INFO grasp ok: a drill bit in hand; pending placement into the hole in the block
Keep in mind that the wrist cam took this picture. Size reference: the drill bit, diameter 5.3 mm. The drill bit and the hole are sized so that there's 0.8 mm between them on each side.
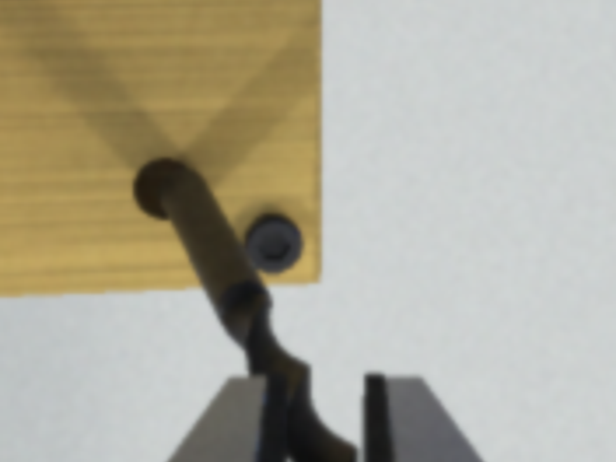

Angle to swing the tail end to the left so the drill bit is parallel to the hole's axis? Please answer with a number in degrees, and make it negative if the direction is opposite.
8
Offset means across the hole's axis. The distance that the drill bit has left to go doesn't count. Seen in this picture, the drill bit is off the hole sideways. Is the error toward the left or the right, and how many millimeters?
Toward the right, 1.8 mm
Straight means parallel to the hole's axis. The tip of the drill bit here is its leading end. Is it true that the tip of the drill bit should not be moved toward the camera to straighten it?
Yes
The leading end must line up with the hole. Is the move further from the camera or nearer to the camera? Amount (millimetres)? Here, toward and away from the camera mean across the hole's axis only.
nearer, 0.2 mm
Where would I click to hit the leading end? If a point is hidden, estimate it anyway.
(182, 190)
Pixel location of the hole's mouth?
(165, 189)
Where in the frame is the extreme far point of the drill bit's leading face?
(185, 208)
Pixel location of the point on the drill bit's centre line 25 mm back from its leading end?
(237, 294)
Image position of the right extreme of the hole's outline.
(196, 184)
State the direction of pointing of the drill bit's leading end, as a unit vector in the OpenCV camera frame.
[-0.28, -0.51, 0.82]
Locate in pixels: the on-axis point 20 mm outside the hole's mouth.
(175, 252)
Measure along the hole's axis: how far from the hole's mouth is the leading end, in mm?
0.5 mm
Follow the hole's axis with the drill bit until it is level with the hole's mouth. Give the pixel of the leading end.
(182, 188)
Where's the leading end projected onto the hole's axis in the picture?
(165, 190)
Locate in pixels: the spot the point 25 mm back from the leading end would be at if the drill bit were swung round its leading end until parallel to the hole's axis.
(198, 271)
